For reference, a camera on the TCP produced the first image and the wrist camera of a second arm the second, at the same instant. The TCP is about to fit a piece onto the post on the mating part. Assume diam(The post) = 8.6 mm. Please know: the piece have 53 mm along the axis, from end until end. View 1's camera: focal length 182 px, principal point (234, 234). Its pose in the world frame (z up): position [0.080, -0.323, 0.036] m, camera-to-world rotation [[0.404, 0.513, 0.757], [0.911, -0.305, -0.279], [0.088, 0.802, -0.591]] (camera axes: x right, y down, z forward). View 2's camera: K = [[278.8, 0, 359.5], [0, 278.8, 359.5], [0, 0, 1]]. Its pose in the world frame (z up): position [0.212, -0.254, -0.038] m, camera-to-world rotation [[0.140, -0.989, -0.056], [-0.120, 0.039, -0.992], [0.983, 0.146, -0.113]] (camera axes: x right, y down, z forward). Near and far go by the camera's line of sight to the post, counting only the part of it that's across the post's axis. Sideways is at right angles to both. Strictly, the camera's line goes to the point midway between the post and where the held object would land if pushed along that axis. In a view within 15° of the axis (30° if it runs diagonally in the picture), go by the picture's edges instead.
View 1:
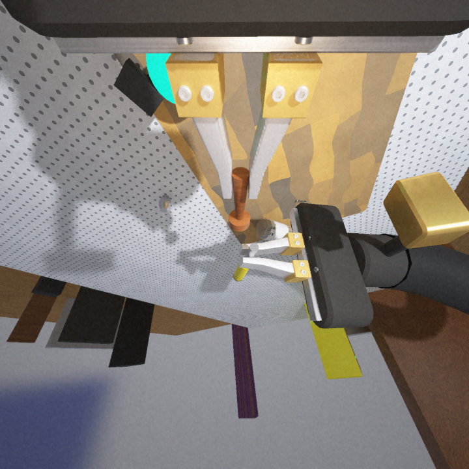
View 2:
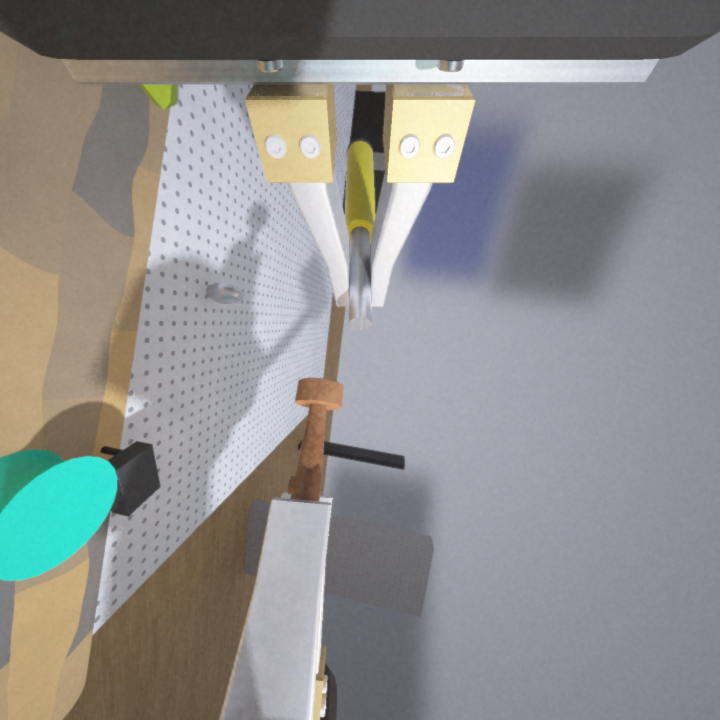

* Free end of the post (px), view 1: (254, 247)
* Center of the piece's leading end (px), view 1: (239, 222)
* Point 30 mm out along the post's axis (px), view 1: (262, 232)
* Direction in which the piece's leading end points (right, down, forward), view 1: [0.01, 0.52, 0.86]
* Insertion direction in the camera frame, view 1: [-0.11, 0.44, 0.89]
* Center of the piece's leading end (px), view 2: (321, 384)
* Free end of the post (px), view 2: (359, 324)
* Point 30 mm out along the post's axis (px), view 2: (359, 402)
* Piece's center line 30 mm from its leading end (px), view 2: (309, 466)
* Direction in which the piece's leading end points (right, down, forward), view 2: [0.09, -0.93, 0.34]
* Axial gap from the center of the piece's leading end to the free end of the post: 17.3 mm
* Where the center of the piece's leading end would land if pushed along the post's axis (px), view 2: (323, 345)
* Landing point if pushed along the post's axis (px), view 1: (236, 232)

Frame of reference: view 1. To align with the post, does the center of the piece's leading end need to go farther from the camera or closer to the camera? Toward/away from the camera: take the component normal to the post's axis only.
Closer

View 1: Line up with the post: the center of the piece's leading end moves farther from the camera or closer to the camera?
Closer

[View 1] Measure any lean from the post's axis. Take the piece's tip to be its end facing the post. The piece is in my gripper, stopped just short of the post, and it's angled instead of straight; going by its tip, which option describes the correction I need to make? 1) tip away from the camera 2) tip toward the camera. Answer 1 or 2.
1

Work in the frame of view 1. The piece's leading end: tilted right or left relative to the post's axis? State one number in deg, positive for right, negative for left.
8

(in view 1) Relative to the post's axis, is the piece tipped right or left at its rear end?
Left

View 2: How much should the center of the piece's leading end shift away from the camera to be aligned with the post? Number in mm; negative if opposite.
-16.7
